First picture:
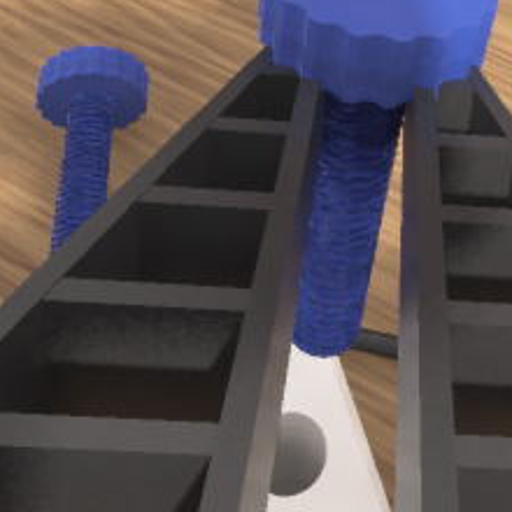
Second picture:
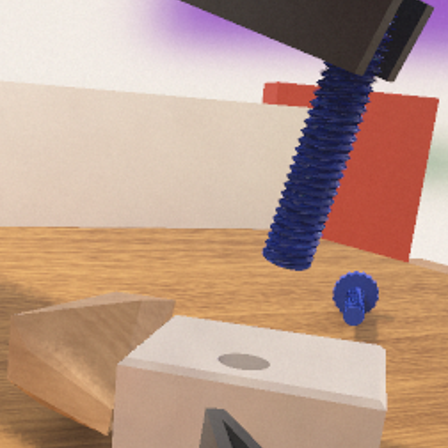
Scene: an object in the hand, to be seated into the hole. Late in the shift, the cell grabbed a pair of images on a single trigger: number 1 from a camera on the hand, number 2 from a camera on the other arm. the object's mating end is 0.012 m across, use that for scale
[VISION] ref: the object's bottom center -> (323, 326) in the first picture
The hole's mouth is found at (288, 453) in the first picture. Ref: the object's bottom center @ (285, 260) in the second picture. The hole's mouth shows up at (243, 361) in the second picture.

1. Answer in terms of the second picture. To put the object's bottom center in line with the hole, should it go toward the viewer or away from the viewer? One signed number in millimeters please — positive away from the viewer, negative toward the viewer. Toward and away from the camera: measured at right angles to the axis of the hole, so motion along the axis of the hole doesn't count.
9.2
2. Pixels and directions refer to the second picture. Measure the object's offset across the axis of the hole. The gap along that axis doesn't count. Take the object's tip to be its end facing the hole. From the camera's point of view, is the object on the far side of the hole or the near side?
The near side
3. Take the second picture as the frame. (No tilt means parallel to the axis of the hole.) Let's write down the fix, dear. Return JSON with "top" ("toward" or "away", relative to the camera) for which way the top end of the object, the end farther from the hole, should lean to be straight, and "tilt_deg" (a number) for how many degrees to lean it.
{"top": "away", "tilt_deg": 10}
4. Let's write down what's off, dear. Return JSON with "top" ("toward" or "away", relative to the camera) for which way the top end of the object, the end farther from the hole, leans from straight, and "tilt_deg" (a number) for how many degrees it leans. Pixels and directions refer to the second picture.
{"top": "toward", "tilt_deg": 10}
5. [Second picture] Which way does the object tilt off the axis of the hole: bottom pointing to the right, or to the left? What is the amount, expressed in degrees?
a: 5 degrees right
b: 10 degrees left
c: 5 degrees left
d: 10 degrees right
b
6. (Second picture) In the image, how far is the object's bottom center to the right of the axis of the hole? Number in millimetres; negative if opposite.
6.9
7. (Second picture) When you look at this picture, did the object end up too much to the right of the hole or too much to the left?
right
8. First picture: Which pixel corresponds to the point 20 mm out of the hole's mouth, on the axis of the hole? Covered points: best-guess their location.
(287, 415)
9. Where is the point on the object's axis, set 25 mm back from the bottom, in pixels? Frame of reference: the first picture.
(341, 218)
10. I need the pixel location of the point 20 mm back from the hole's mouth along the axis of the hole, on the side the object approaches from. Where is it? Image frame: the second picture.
(253, 285)
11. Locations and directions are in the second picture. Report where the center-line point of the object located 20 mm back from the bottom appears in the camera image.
(314, 176)
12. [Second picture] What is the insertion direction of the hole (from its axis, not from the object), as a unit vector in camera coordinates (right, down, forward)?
[-0.07, 0.95, 0.31]
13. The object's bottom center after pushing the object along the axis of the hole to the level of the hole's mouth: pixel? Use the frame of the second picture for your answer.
(270, 376)
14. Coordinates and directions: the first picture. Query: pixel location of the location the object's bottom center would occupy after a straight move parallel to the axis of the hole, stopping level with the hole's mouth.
(319, 389)
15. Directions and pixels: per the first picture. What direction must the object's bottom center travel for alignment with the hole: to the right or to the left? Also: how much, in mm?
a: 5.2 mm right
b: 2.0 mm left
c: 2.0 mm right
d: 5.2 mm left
d
